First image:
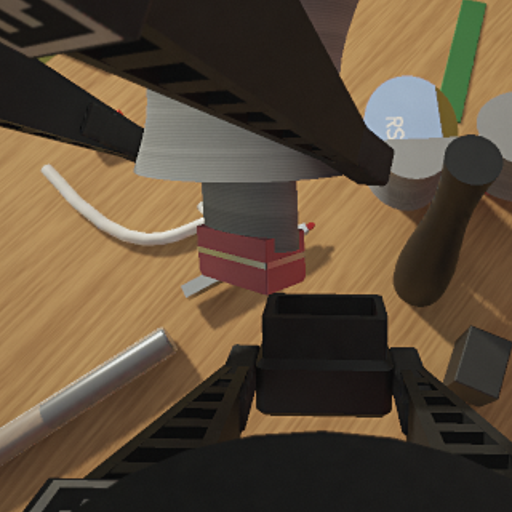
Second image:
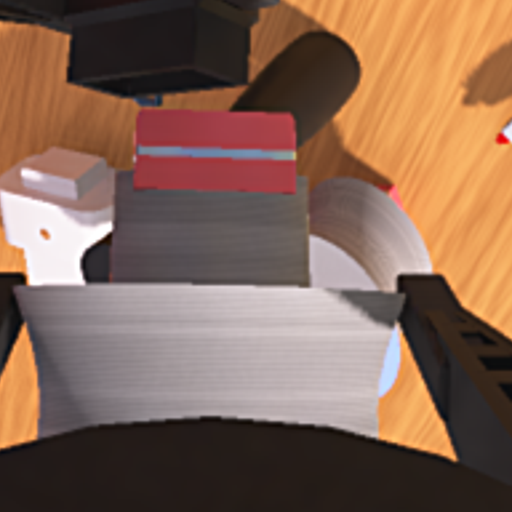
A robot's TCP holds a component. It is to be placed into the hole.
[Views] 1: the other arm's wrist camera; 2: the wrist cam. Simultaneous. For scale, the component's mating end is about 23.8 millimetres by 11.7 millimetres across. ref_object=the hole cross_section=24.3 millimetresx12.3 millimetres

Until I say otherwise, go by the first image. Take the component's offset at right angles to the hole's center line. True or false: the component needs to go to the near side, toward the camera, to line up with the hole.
False
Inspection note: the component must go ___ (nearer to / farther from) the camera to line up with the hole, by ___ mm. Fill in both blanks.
Farther from, 4.8 mm
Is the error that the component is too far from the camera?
No
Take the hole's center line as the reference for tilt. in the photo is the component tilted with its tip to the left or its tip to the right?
right
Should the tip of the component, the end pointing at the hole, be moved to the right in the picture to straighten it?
No
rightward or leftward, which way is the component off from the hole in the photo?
leftward
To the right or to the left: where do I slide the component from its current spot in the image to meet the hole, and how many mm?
To the right, 17.3 mm
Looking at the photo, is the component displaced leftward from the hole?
Yes
